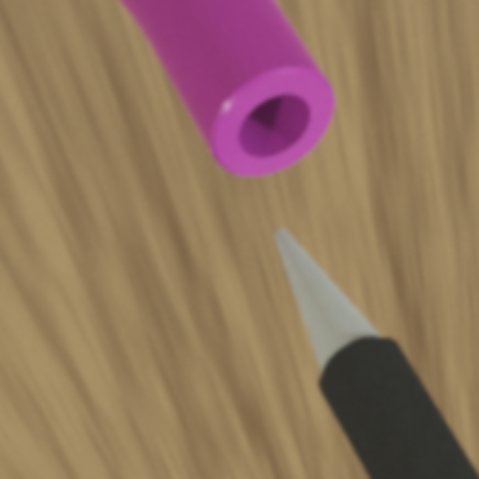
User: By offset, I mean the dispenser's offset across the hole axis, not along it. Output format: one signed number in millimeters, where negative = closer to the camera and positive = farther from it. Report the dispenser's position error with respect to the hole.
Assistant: 6.9
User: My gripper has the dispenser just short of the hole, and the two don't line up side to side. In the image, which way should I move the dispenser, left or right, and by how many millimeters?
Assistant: Right, 4.8 mm
